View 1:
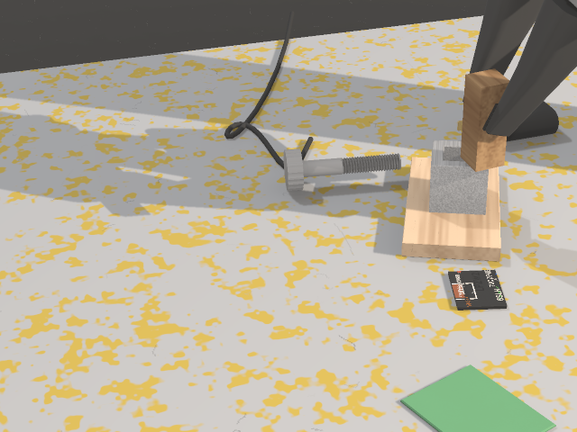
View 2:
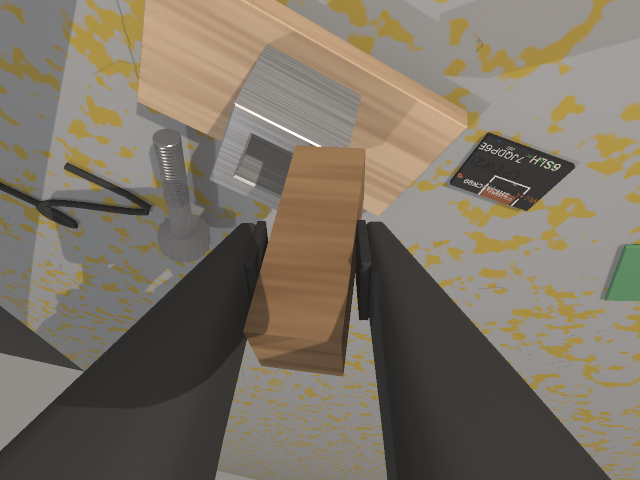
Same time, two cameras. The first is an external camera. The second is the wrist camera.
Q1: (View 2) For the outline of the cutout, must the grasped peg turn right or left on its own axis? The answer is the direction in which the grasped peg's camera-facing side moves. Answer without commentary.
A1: right
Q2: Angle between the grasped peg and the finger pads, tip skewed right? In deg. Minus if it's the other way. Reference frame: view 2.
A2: 8
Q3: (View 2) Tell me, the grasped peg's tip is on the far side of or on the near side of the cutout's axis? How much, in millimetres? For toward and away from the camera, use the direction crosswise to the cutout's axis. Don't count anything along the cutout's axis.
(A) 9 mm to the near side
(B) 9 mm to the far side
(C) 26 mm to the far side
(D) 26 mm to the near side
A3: A
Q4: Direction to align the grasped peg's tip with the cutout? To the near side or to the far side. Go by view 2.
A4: far side
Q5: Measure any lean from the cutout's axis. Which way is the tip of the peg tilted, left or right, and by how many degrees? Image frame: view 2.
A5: Left, 3 degrees
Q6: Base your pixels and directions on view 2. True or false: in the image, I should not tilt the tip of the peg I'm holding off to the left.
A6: True
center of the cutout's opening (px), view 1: [460, 153]
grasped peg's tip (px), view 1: [482, 161]
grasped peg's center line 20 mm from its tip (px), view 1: [484, 128]
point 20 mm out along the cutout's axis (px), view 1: [462, 120]
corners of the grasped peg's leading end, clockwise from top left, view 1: [460, 157], [488, 150], [504, 165], [475, 172]
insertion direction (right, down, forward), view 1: [0.03, 0.86, 0.50]
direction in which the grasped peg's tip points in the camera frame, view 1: [0.03, 0.84, 0.54]
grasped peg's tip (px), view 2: [331, 172]
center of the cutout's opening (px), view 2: [272, 171]
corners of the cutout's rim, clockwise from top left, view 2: [252, 135], [312, 164], [289, 201], [235, 176]
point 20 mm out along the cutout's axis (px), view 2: [250, 226]
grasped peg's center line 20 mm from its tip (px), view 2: [320, 234]
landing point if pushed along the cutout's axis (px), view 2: [333, 165]
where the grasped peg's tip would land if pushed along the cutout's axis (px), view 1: [481, 165]
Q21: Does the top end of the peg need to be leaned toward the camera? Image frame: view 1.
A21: No
